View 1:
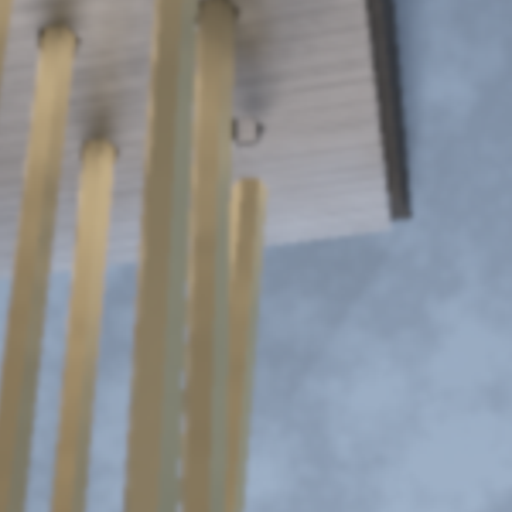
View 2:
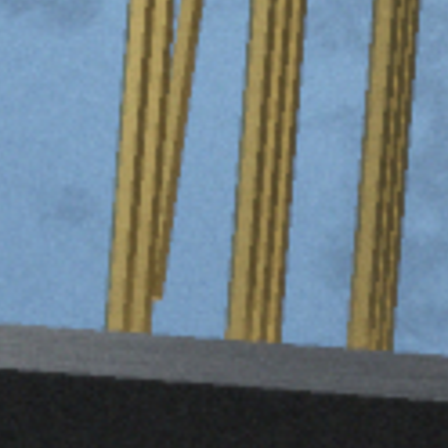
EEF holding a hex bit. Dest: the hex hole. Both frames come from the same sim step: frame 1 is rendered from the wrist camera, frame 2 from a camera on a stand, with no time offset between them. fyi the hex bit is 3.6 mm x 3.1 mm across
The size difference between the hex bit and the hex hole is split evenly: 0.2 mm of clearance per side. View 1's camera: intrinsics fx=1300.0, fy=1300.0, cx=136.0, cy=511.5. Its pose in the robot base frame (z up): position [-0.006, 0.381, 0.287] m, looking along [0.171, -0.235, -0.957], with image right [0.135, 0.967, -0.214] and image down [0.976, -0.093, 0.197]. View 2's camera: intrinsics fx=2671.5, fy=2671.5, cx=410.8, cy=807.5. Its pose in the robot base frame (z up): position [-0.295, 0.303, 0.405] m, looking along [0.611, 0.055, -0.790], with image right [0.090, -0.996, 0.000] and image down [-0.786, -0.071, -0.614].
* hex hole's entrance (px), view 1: (243, 132)
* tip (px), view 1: (250, 186)
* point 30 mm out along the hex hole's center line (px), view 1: (240, 363)
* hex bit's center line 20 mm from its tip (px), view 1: (237, 350)
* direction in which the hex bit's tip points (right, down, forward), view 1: [0.10, -0.88, 0.46]
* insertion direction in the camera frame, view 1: [0.05, -0.87, 0.49]
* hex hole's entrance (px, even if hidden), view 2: (154, 366)
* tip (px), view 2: (150, 299)
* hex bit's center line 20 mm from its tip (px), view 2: (170, 157)
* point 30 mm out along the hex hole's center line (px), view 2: (170, 151)
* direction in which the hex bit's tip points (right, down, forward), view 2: [-0.14, 0.99, 0.04]
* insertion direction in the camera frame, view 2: [-0.08, 1.00, 0.06]
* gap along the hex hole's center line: 0.009 m
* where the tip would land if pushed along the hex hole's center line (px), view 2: (146, 365)
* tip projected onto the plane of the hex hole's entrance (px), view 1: (250, 121)
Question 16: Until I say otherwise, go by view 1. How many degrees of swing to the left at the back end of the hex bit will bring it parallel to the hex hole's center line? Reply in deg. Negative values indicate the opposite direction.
-3.2
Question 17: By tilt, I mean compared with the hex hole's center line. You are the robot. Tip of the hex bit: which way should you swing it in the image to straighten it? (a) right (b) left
b
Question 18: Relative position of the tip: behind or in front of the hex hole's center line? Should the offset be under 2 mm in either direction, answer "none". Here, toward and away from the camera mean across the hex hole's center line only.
none
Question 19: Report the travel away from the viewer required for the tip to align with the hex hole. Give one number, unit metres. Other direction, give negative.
0.001
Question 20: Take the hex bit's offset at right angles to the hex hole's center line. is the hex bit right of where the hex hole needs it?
yes
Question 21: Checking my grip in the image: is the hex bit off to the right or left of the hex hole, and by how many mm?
Right, 1 mm
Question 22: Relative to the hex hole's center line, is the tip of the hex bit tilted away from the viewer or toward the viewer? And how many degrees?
1.9° toward
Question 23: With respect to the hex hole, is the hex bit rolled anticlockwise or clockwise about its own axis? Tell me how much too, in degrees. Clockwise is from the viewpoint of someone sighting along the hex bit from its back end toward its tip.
Can't tell exactly from this view: somewhere between 20.0° clockwise and 12.0° anticlockwise. I'd look again from closer, or from another side.
